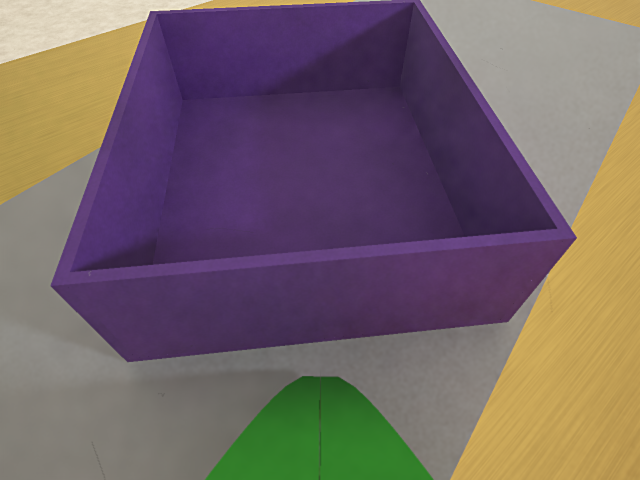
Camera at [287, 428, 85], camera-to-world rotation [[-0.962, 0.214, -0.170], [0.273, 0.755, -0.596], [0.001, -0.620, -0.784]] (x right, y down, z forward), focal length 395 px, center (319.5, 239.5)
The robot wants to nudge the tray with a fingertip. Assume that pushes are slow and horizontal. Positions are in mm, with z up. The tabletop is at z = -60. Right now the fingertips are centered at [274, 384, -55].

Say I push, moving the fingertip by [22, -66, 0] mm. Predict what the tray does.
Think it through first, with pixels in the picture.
The push goes from [320, 387] to [230, 254].
In the picture, it goes mostly up.
The center of mass is at [303, 158]. Projected to the push's height, it's at [304, 179].
The push's line passes left of the center of mass.
Pushing up, left of the center of mass, turns it clockwise.
Answer: It slides, and turns clockwise by about 15° (seen from above).
